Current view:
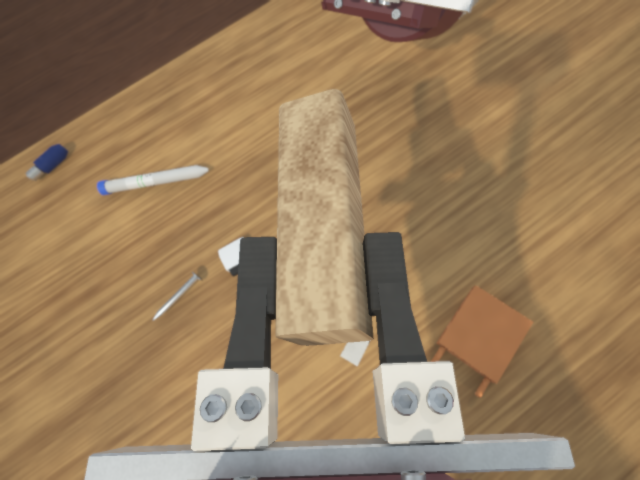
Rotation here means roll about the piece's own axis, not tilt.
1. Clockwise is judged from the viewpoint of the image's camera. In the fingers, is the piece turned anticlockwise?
yes
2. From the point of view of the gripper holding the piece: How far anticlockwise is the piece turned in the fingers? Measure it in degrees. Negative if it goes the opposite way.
18.3
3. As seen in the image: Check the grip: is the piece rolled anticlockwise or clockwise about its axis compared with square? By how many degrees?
18.3 degrees anticlockwise
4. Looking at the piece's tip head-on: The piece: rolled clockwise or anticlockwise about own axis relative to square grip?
clockwise
